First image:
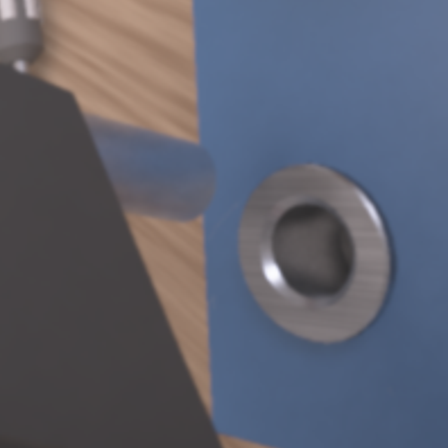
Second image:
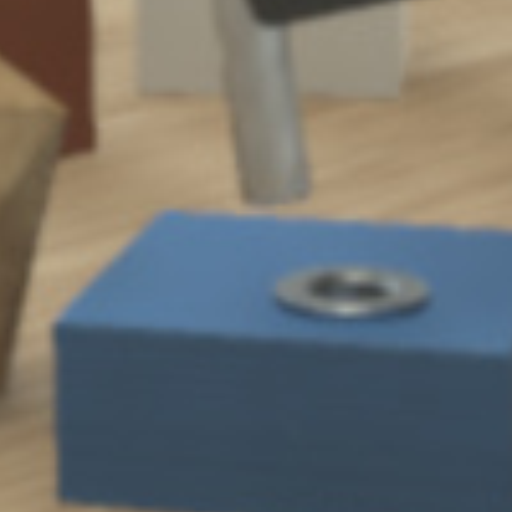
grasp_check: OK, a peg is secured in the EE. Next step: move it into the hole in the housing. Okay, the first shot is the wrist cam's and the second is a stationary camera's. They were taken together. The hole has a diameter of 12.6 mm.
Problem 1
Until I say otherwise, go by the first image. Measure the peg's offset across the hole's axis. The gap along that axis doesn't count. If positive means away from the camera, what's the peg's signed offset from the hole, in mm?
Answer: +7 mm
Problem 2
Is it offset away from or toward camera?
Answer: Away
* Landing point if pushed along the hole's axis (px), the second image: (278, 296)
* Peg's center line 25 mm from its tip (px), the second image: (253, 36)
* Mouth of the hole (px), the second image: (350, 286)
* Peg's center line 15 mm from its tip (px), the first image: (108, 164)
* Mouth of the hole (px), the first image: (305, 251)
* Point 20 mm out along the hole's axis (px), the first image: (212, 261)
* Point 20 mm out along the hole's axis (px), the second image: (349, 158)
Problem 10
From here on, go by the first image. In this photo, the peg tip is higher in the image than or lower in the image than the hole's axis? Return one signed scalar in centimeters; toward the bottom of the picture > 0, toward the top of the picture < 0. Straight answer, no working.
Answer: -1.0
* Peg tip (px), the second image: (277, 199)
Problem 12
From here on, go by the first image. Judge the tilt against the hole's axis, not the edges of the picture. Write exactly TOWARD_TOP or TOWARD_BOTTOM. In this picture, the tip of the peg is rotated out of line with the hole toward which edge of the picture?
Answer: TOWARD_BOTTOM
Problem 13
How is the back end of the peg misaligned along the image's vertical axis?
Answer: Tilted up
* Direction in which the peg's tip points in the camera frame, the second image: [0.16, 0.98, 0.10]
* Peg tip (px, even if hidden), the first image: (186, 181)
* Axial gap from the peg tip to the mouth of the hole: 1.5 cm
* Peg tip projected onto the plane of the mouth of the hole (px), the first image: (254, 180)
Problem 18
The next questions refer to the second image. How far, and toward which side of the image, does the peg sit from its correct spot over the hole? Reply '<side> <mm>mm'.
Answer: left 11mm
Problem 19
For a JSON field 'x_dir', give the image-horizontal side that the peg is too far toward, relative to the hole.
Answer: left
